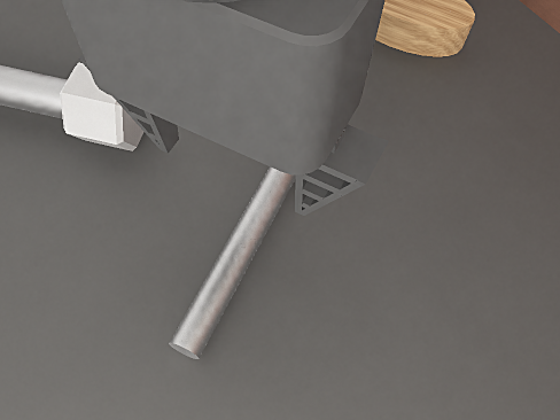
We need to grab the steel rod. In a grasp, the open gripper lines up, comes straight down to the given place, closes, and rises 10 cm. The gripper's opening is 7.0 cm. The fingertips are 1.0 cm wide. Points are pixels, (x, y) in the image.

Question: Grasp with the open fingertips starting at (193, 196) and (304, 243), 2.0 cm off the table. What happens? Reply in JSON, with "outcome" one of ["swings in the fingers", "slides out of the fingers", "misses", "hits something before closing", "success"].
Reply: {"outcome": "misses"}
